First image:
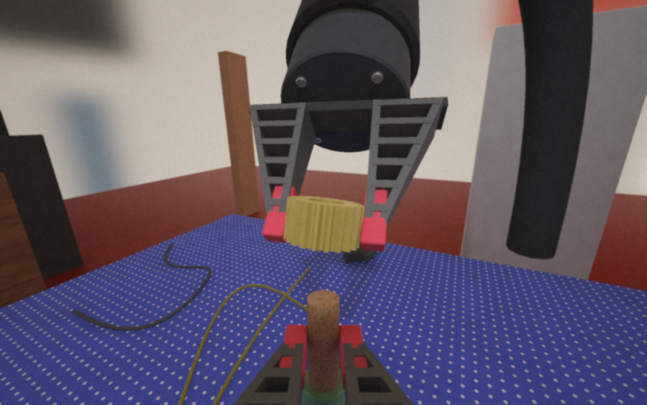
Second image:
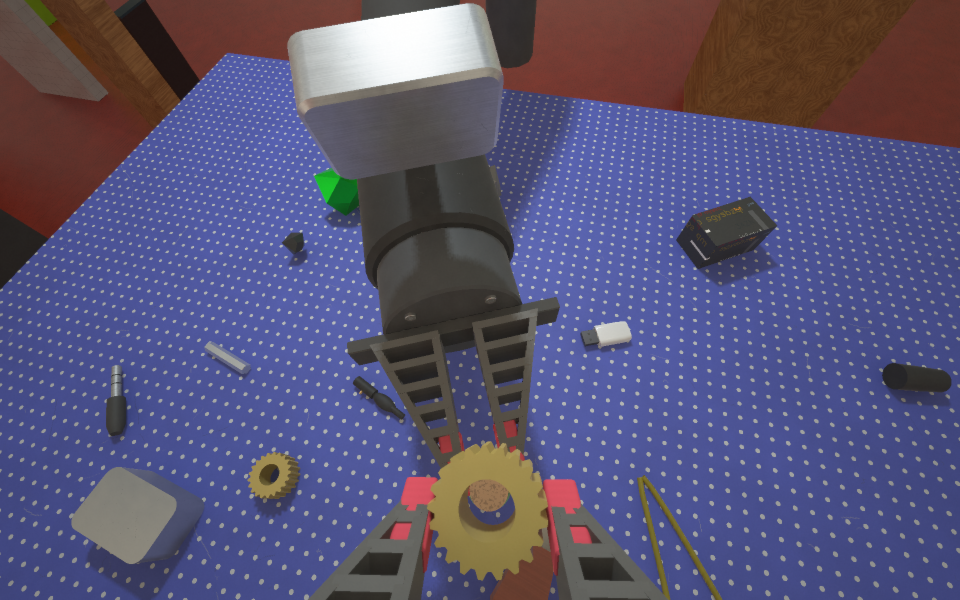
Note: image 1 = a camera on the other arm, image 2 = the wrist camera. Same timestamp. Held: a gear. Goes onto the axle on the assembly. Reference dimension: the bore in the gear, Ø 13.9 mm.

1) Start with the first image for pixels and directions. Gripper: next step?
Swing the gear's rear end 7° left and 6° to the near side, pivoting on its leading end. Move the gear 0.7 mm right and 1.1 mm to the near side. Then slide it straight on.
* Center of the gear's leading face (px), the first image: (321, 241)
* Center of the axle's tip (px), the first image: (323, 298)
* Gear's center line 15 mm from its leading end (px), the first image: (326, 203)
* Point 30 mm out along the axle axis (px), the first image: (323, 227)
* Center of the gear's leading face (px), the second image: (492, 497)
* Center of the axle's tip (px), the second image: (489, 489)
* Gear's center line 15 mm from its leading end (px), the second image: (487, 509)
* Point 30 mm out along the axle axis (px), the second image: (488, 494)
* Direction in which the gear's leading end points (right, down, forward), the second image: [0.11, 0.28, 0.95]
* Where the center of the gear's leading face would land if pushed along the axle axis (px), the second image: (491, 492)
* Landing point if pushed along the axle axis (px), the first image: (321, 296)
